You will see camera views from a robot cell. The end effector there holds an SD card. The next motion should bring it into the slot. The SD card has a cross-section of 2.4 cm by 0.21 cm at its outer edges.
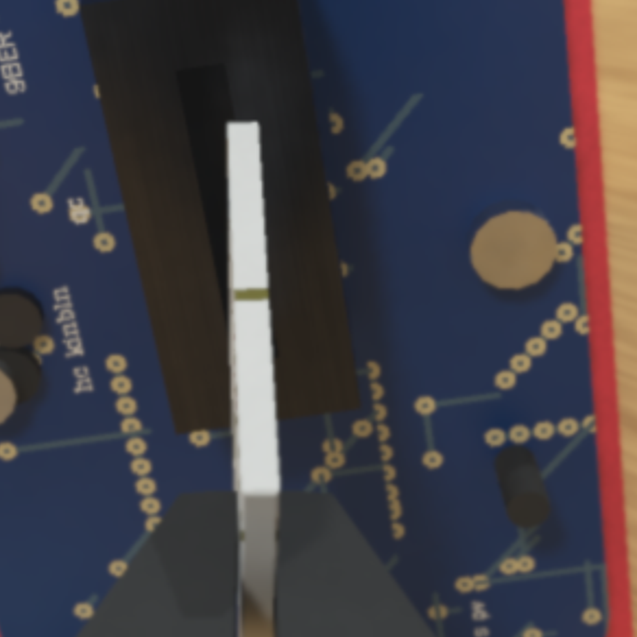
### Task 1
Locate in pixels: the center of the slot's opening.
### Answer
(229, 220)
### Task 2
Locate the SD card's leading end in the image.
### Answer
(242, 243)
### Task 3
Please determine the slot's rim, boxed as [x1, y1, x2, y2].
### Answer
[175, 62, 279, 363]
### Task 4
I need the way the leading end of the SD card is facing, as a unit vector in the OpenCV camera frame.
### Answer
[-0.04, -0.70, 0.71]
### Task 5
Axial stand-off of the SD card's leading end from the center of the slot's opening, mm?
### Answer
4.0 mm
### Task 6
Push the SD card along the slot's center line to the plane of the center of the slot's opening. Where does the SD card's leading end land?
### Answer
(243, 222)
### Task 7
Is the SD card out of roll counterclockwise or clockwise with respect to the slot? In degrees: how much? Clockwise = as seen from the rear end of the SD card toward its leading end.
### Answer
9.5° clockwise
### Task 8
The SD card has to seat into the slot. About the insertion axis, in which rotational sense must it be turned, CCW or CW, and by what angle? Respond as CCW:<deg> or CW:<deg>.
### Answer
CCW:9.5
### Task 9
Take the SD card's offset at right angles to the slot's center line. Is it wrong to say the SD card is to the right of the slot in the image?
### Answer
No
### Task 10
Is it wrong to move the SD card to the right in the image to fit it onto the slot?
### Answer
Yes
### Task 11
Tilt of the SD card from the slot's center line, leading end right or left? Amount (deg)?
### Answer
2.7° left
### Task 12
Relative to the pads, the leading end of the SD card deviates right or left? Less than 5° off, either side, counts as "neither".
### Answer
neither
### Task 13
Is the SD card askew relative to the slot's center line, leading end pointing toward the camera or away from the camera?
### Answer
toward
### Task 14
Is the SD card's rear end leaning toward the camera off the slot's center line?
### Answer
no
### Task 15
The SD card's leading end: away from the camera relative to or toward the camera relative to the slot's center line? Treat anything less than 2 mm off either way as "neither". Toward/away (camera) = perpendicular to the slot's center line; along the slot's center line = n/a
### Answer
neither
